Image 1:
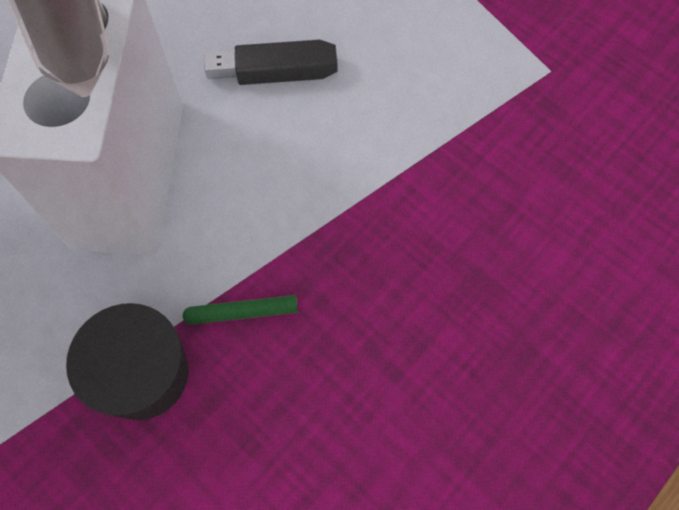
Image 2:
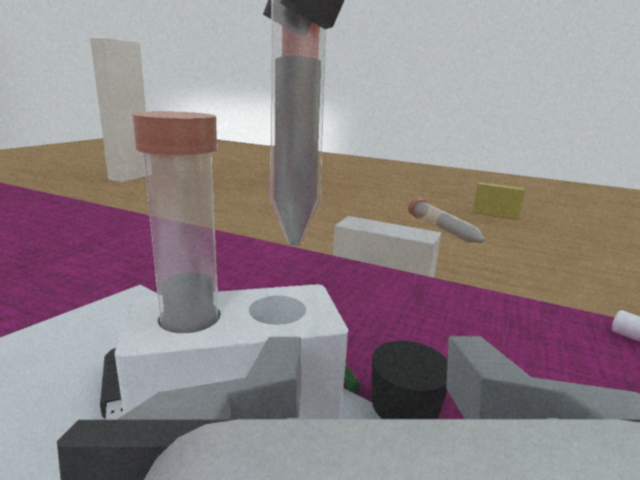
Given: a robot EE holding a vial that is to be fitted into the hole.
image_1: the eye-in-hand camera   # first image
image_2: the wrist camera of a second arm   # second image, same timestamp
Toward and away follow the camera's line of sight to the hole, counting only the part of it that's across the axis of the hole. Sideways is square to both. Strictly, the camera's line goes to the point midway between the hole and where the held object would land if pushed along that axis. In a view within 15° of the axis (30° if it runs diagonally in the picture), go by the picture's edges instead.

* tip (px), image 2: x=294, y=244
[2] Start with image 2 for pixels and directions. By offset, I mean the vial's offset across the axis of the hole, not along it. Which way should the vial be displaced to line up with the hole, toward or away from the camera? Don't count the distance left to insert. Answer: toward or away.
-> toward
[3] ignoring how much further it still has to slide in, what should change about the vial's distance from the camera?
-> make it closer
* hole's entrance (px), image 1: x=56, y=98
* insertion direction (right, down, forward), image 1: [0.00, 0.38, 0.92]
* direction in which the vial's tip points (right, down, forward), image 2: [-0.03, 0.98, 0.21]
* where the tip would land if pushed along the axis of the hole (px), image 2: x=293, y=286
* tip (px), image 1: x=83, y=89
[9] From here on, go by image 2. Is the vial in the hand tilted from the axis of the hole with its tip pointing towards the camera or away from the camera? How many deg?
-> towards, 9°
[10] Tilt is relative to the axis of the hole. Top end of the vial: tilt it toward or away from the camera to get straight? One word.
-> toward
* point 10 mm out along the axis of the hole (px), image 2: x=278, y=281
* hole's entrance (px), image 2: x=277, y=309
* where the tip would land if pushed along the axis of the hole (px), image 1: x=104, y=125
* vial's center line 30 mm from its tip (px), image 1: x=57, y=10
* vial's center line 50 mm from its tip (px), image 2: x=297, y=93
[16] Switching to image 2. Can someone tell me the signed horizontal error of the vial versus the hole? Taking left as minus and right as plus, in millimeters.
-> +5.1 mm
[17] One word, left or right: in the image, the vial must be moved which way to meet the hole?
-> left
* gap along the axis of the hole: 16.5 mm
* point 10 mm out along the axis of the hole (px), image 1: x=42, y=76
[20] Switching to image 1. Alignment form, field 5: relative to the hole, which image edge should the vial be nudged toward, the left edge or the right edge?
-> Left edge
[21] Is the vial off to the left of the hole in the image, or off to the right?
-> It's off to the right.
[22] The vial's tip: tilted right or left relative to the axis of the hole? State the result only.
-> left
